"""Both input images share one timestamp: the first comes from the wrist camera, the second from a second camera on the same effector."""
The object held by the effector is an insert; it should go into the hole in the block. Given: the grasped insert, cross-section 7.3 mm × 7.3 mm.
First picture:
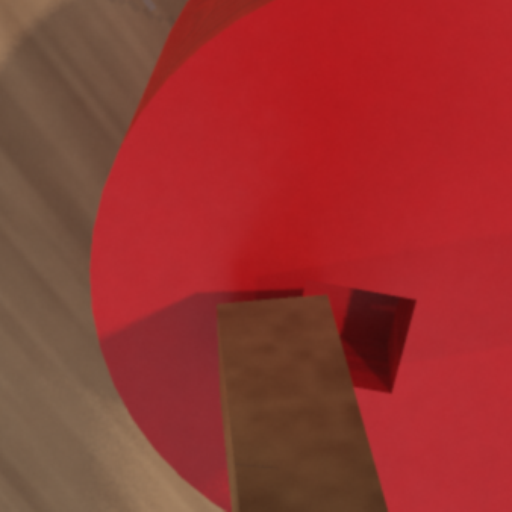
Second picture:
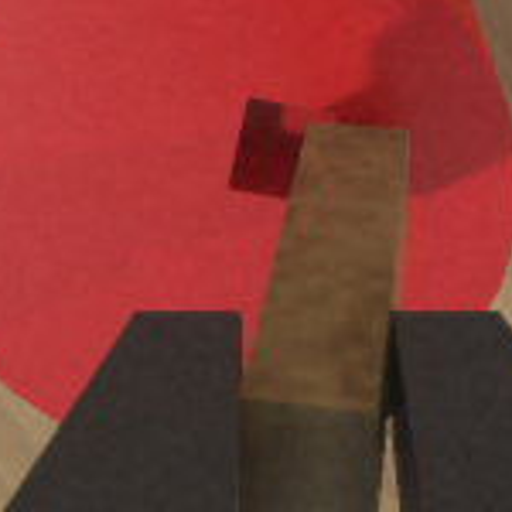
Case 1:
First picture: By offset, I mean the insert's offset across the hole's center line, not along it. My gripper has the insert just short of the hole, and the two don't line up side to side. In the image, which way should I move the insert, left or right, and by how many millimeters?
Right, 5.2 mm
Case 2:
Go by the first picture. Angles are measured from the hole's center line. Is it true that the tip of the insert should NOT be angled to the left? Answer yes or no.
yes
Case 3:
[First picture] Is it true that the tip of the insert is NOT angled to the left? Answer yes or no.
no
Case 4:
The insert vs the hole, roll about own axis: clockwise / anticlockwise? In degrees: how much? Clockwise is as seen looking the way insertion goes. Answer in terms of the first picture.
12° anticlockwise
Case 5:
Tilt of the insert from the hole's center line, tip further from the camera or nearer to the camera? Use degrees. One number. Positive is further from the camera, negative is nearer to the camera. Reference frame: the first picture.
-1
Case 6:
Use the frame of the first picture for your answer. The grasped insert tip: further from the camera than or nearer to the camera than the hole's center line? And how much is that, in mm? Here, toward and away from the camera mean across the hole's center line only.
0.4 mm nearer
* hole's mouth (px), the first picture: (349, 337)
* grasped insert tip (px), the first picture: (273, 346)
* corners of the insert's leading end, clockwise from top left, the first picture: (216, 304), (327, 294), (327, 387), (220, 398)
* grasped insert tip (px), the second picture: (358, 172)
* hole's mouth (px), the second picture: (287, 152)
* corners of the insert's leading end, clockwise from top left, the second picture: (308, 122), (409, 129), (407, 222), (308, 214)
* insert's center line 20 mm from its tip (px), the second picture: (329, 340)
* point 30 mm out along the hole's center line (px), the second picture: (295, 440)
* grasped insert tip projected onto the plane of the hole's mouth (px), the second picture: (356, 159)
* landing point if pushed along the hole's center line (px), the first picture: (274, 331)
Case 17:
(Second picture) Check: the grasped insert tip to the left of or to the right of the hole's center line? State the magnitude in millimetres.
5.1 mm right
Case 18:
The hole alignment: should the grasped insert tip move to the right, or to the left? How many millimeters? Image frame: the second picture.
5.1 mm left
